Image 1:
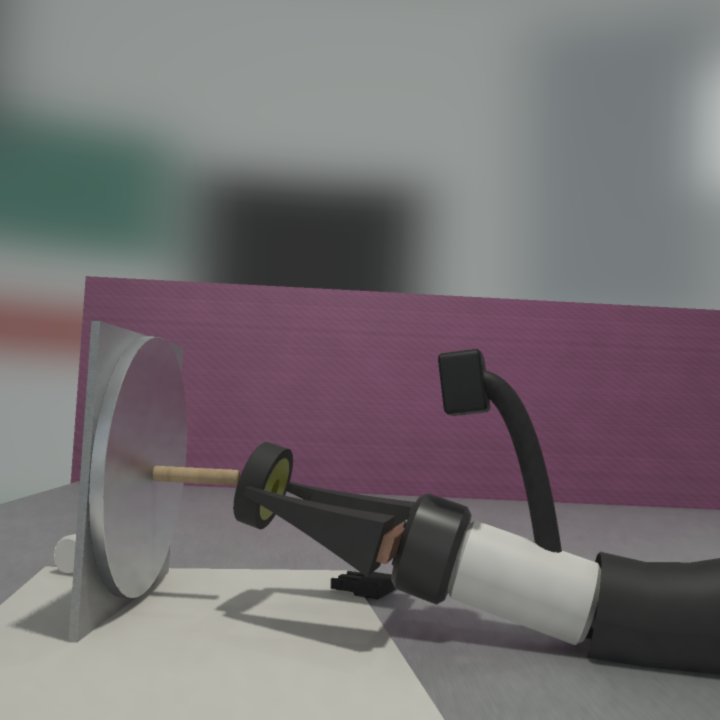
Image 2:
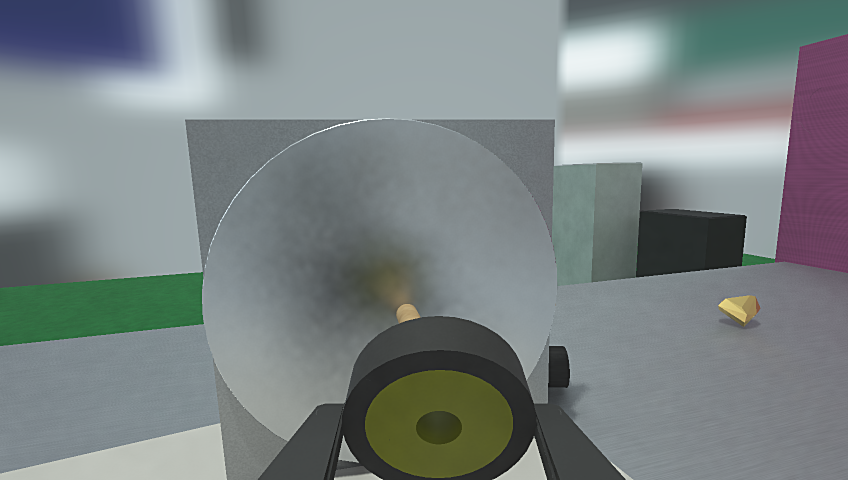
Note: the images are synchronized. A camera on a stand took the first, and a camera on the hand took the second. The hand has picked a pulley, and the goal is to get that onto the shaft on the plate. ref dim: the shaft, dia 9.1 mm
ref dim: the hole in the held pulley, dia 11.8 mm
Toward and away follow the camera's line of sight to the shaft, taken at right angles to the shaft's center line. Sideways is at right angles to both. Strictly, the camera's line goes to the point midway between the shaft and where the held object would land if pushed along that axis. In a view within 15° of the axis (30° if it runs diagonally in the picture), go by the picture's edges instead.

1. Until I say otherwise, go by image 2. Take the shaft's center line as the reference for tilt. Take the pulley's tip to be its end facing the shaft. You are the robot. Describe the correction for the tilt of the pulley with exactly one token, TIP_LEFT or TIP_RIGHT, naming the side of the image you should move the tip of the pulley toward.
TIP_LEFT
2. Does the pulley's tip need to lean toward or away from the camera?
It needs to lean away from the camera.
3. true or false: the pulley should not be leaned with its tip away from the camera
false
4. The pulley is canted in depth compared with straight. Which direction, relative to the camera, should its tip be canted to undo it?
Away from the camera
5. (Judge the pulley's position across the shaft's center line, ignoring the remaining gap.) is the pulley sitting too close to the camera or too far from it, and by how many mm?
too far from the camera, 1 mm
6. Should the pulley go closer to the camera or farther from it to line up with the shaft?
Closer
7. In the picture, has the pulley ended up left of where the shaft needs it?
Yes
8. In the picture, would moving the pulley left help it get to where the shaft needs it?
No
